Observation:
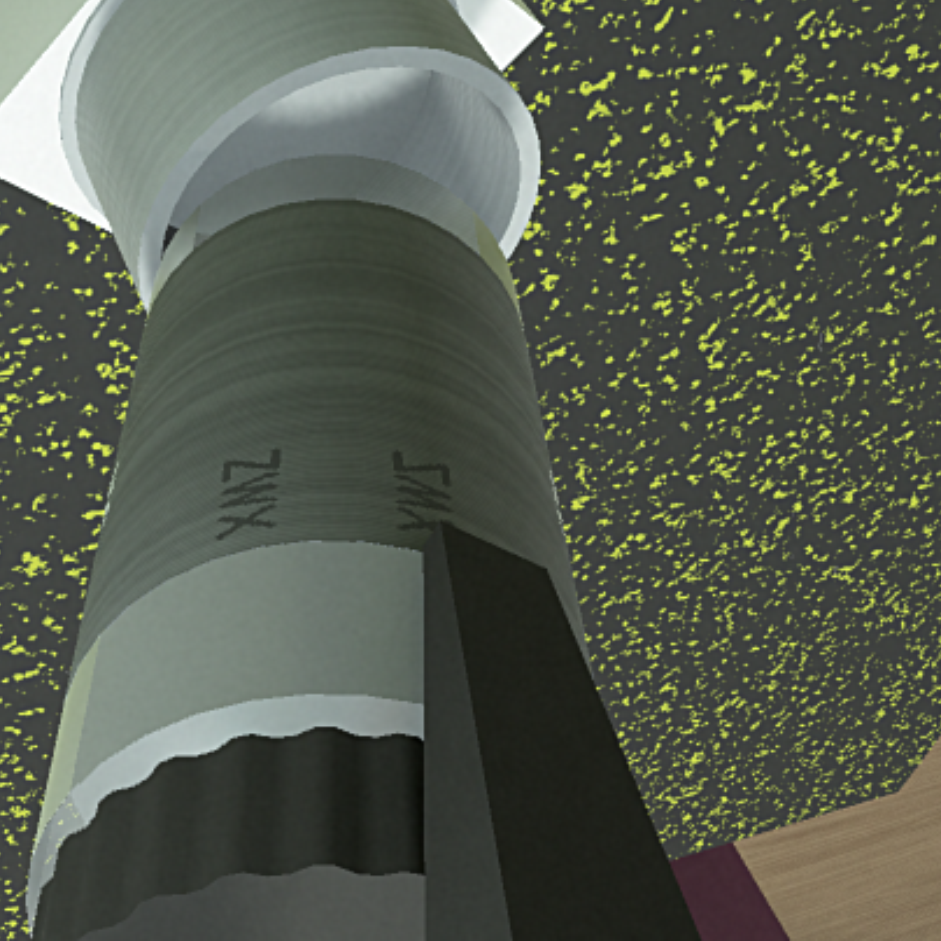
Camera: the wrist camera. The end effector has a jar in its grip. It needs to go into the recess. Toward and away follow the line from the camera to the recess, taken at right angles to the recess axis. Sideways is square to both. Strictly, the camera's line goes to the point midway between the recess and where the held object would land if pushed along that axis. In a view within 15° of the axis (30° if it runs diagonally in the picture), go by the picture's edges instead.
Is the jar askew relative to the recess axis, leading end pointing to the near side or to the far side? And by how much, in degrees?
23° to the far side

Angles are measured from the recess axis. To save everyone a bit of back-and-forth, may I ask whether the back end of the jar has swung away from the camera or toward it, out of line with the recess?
Toward
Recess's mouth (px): (345, 229)
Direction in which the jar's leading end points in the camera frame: [0.01, -0.52, 0.85]
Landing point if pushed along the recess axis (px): (305, 263)

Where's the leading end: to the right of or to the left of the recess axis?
Left

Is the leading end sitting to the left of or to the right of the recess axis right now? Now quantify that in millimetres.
6.7 mm left
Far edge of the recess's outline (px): (402, 336)
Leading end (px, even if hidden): (333, 316)

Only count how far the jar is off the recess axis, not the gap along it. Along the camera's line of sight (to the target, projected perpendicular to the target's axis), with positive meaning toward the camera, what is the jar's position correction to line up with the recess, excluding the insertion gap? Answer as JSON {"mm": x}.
{"mm": 1.9}

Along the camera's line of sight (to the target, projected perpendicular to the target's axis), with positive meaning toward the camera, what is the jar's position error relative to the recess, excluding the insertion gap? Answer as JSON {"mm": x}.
{"mm": -1.9}
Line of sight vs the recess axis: 47°
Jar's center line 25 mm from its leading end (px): (333, 424)
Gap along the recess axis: 10.3 mm
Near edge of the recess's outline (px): (277, 100)
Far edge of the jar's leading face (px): (390, 445)
